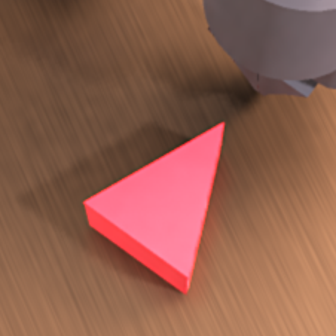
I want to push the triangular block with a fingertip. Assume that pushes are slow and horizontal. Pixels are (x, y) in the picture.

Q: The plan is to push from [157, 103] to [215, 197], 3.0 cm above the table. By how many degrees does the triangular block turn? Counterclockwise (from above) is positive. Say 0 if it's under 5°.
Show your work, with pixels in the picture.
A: In the picture, it goes mostly down.
The center of mass is at [165, 211].
The push's line passes right of the center of mass.
Pushing down, right of the center of mass, turns it clockwise.
Answer: -50
